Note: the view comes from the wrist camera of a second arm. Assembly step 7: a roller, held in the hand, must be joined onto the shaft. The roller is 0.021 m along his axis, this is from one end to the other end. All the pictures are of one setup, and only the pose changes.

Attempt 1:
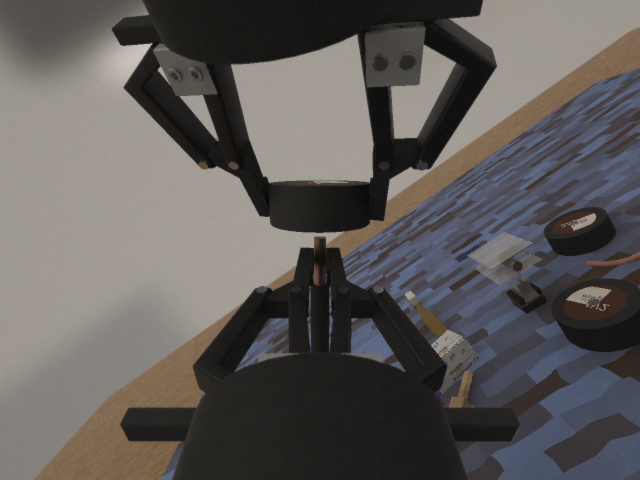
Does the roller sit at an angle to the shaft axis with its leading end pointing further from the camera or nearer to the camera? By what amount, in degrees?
0°

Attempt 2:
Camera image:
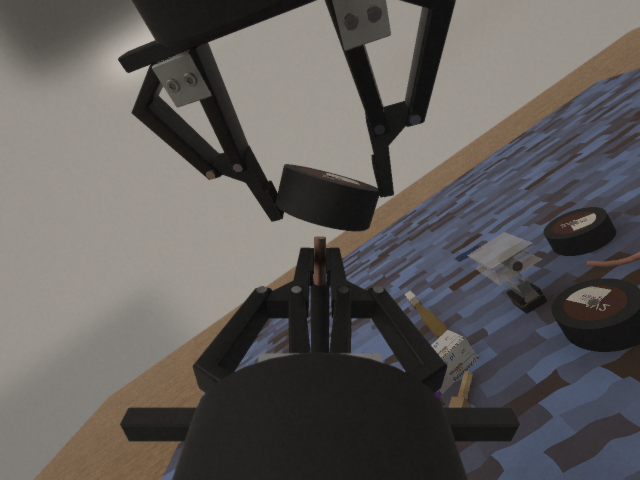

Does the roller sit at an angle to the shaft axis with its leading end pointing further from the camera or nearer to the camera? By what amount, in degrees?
further, 3°

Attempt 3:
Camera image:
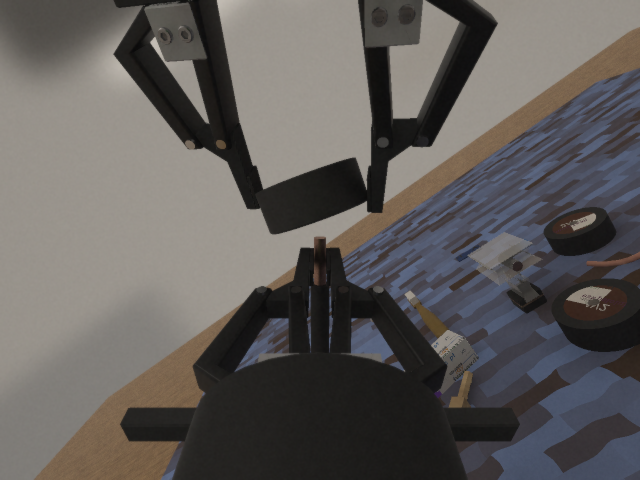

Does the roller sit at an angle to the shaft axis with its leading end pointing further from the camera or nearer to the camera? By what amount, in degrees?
nearer, 5°

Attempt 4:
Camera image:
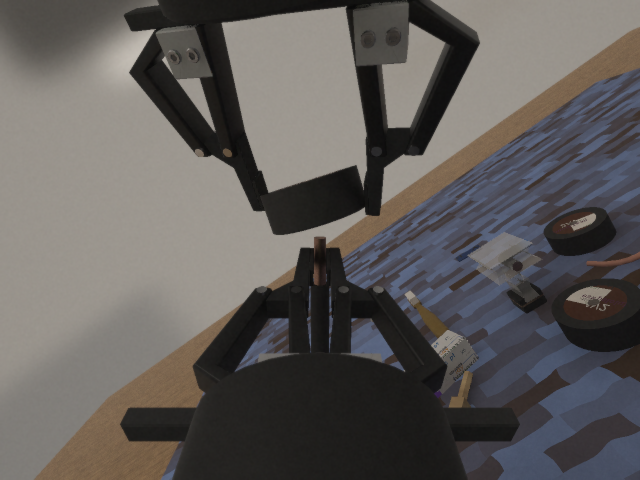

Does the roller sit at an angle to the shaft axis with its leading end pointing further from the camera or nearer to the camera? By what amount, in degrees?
nearer, 2°

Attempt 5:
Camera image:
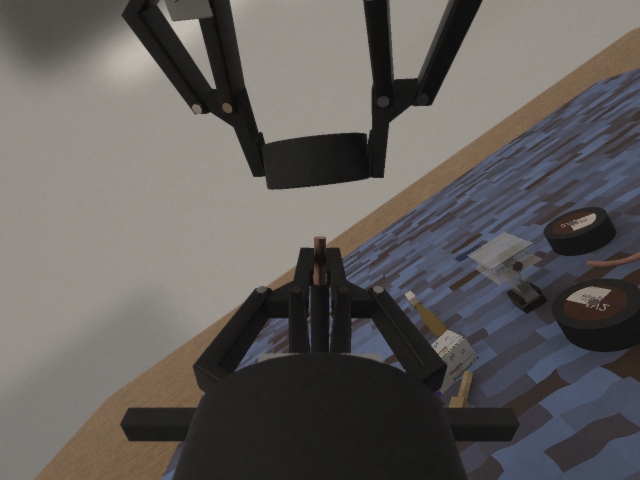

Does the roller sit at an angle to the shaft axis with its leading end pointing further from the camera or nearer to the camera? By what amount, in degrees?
nearer, 1°

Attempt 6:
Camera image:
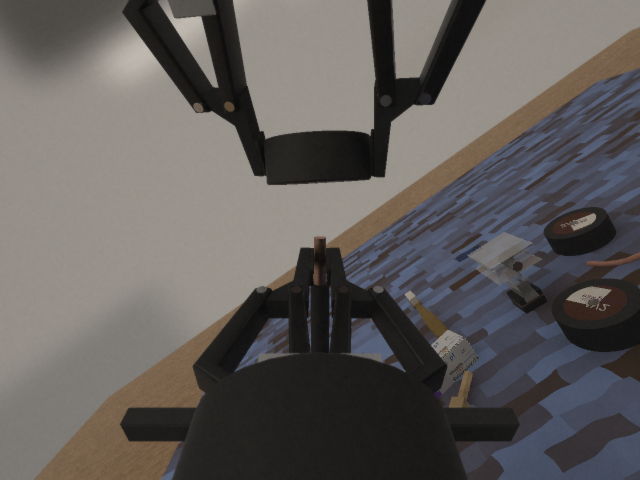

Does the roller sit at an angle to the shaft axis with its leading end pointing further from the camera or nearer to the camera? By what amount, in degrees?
nearer, 4°

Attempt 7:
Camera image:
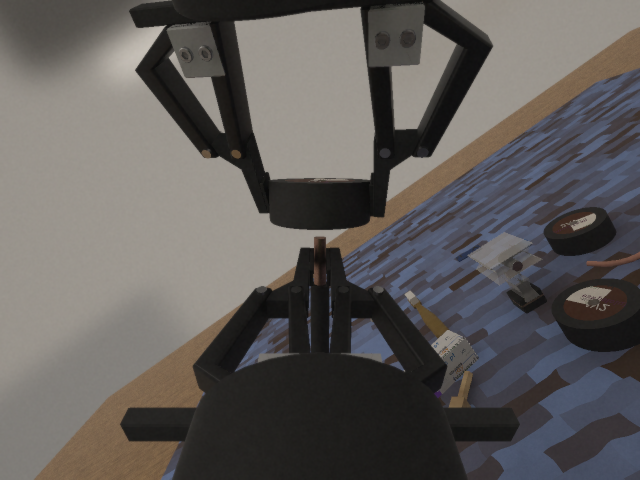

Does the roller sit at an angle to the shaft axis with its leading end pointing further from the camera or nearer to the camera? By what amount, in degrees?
0°

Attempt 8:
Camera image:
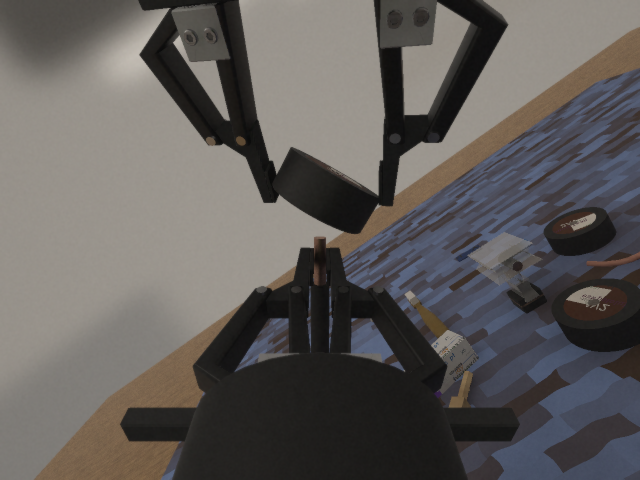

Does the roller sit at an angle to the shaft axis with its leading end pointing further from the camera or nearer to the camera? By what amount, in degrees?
further, 4°
